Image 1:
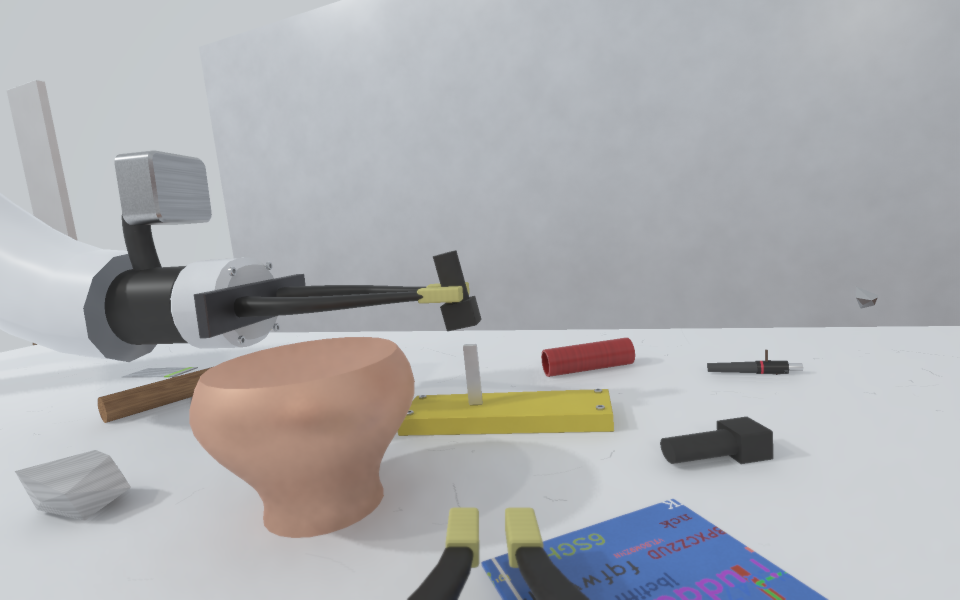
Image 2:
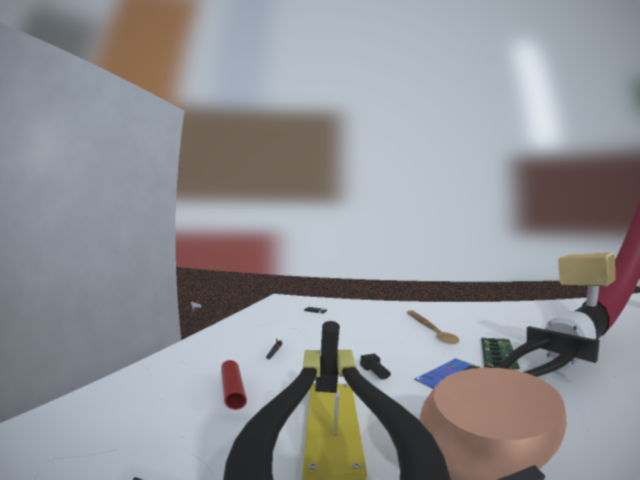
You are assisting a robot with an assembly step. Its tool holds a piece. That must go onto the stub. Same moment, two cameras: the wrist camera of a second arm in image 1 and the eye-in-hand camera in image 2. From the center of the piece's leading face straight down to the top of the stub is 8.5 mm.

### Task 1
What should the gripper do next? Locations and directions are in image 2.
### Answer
Tilt the piece's back end 3° left and 9° to the far side, pivoting on its lower end. Twist it 3° counterclockwise, as seen from its back end. Shift the piece 6.4 mm right and 3.5 mm to the far side. Then guide it straight on.
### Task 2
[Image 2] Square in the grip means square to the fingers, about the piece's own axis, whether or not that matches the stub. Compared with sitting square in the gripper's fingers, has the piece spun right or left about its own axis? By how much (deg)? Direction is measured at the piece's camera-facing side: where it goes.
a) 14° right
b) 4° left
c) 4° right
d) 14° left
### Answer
b
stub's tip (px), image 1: (469, 344)
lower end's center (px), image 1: (464, 325)
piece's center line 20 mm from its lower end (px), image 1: (454, 288)
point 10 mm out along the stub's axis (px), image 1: (467, 325)
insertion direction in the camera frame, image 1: [0.10, 0.99, 0.14]
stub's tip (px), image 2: (337, 392)
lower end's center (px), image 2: (326, 383)
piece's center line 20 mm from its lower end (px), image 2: (328, 356)
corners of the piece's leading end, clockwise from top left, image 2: (317, 374), (337, 375), (336, 393), (314, 391)
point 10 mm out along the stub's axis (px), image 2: (337, 379)
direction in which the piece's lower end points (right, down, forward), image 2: [-0.05, 0.98, 0.19]
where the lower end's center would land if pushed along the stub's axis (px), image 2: (326, 395)
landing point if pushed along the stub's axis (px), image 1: (466, 341)
